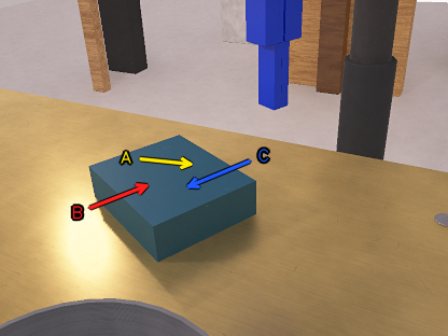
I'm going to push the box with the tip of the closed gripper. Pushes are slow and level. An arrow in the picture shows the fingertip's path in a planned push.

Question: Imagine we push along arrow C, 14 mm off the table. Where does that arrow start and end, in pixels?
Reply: From (249, 161) to (189, 186)

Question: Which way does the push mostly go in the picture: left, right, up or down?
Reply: left

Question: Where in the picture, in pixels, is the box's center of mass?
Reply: (170, 189)

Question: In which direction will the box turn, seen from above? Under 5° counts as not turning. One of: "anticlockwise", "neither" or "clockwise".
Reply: neither
